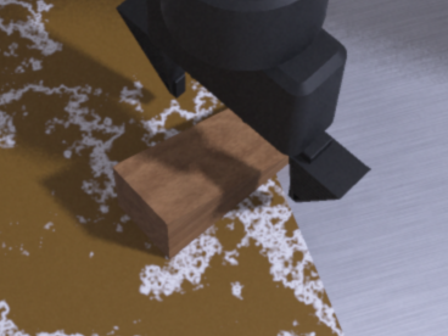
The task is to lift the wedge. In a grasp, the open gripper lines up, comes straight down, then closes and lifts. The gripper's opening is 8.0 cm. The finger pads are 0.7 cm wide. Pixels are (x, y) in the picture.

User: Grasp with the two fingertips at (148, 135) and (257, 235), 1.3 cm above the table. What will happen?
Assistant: It's held firmly, and lifts cleanly.
